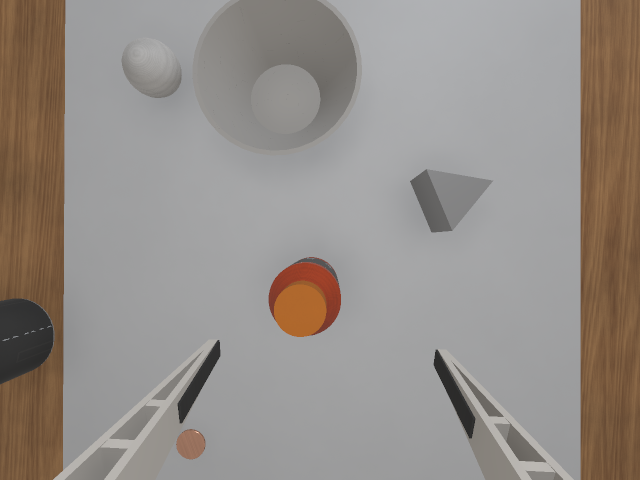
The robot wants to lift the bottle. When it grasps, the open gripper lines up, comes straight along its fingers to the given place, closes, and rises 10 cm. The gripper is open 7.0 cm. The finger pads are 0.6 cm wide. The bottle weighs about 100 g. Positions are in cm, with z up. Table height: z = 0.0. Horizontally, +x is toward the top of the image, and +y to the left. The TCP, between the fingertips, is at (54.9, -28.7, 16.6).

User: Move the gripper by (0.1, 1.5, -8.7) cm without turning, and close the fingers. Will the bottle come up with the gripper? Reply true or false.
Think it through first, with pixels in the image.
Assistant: Open fingertips: (246, 296) and (360, 300)
Their height above the table: 7.9 cm
Way in: clear.
The fingers overlap it by 2.6 cm from their tips.
Width at the pads: 3.7 cm
Once gripped, the pads press on it about 35° from head-on.
Weight: about 100 g
Center of mass: (307, 292)
The pads can hold that.
Answer: true
